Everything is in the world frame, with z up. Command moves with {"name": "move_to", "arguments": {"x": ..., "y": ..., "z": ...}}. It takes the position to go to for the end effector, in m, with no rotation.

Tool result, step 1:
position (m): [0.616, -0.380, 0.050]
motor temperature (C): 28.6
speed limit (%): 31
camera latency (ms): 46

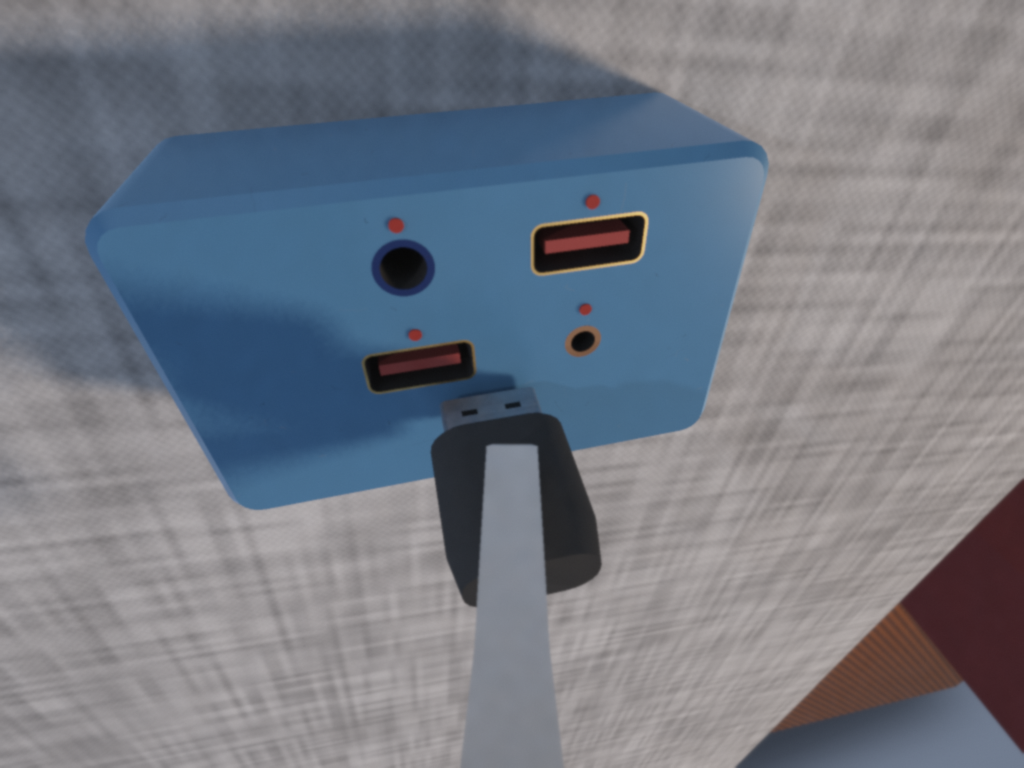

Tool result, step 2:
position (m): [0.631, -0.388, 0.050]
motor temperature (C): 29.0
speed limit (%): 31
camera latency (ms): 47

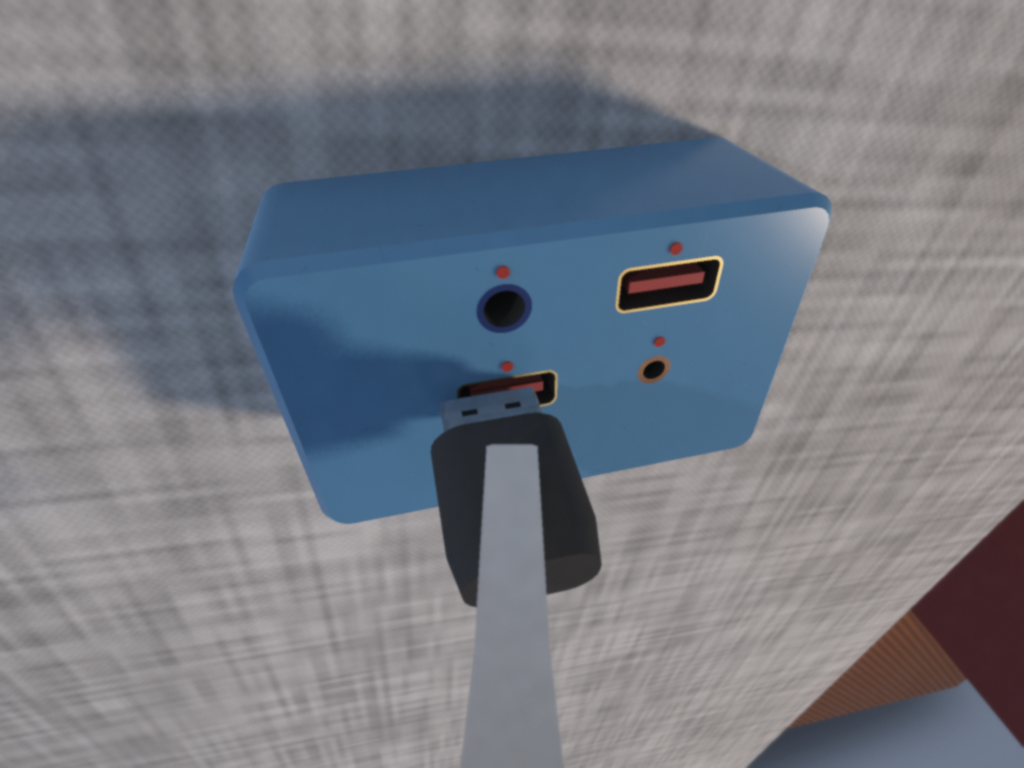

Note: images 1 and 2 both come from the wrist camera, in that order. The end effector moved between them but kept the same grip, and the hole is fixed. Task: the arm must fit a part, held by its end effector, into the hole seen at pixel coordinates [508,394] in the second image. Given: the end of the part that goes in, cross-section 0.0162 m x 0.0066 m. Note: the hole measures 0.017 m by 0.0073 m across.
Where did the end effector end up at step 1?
[0.616, -0.380, 0.050]
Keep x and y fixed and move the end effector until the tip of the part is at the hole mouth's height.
{"name": "move_to", "arguments": {"x": 0.631, "y": -0.388, "z": 0.048}}
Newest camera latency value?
47 ms
